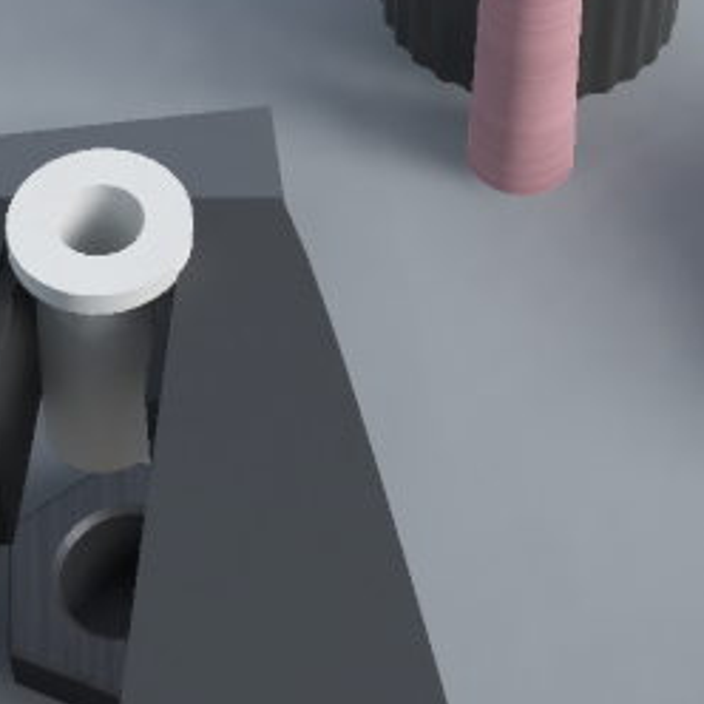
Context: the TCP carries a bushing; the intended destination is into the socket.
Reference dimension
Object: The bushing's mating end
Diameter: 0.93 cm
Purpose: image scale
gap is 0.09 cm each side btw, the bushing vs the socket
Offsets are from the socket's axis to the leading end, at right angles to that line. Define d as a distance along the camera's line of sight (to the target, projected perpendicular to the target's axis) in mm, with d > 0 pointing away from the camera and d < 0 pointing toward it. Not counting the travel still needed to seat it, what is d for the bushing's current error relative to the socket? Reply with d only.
-0.9

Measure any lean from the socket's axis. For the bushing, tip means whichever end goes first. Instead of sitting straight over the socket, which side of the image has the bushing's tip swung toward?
Left

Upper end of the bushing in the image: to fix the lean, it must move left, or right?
left

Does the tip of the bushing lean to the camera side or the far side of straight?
It leans to the far side, by 3°.

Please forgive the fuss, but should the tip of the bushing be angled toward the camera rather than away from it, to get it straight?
Yes
